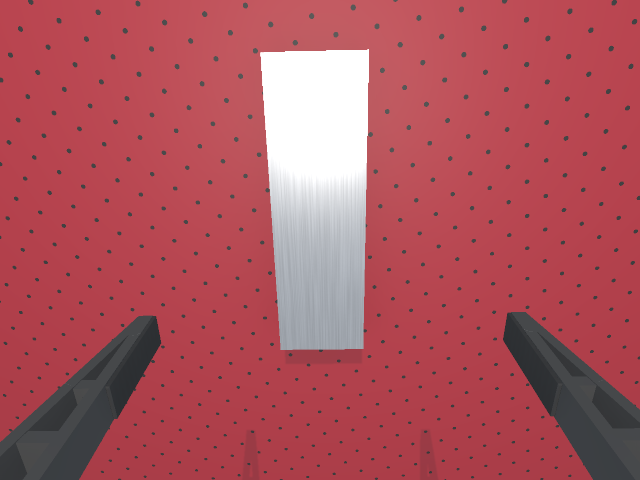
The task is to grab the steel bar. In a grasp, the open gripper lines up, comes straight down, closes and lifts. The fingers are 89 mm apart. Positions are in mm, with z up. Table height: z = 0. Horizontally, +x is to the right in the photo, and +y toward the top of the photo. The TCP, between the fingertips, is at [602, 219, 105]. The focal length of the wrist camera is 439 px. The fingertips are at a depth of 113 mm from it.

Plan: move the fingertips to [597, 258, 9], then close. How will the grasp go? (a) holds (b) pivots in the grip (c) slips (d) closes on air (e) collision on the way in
b

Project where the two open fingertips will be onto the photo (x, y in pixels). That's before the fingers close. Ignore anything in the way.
[213, 124] and [422, 120]
